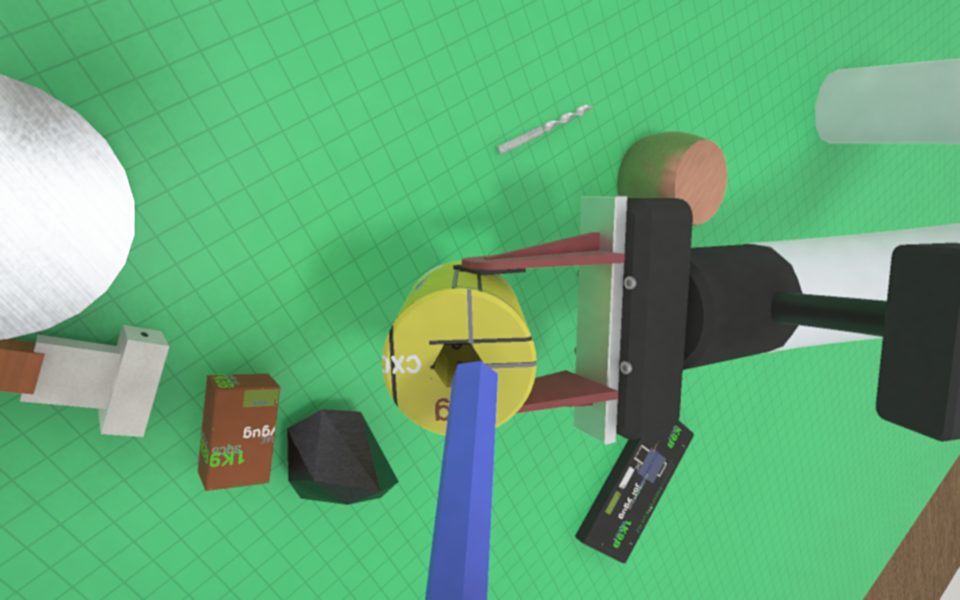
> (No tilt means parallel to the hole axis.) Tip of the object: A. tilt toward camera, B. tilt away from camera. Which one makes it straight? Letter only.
B

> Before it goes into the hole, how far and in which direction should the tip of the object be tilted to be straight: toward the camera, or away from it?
29° away from the camera

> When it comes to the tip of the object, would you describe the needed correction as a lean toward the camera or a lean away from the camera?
Away

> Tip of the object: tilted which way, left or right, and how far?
3° to the right

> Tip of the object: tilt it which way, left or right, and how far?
3° to the left

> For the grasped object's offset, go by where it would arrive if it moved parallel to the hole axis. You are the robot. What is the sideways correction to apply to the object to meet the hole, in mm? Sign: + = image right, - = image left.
-5.1 mm

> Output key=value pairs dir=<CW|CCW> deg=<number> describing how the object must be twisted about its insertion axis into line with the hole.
dir=CW deg=13
